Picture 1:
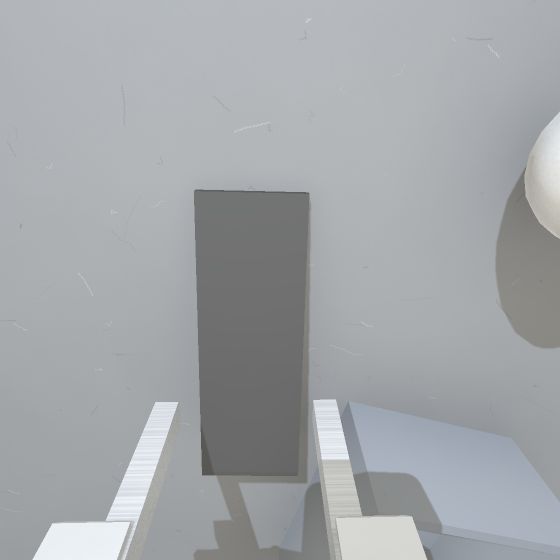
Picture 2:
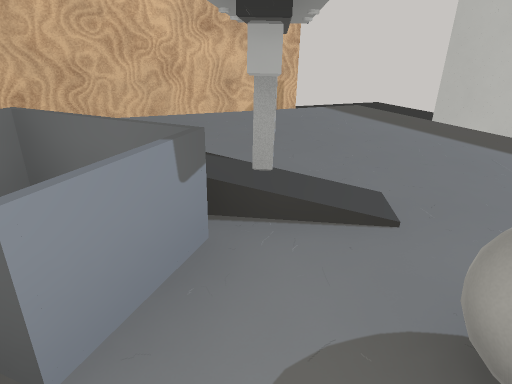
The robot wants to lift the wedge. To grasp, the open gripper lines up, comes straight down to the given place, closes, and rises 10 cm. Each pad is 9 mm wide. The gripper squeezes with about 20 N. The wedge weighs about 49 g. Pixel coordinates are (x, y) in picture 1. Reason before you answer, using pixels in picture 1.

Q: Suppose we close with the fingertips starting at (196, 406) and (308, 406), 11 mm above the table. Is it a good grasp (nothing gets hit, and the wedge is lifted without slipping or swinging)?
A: Way in: clear.
The fingers overlap it by 8 mm from their tips.
Width at the pads: 37 mm
Once gripped, the pads press on it head-on.
Weight: about 49 g
Center of mass: (251, 370), 15 mm horizontally from the middle of where it's gripped
The pads can hold that.
Answer: Yes
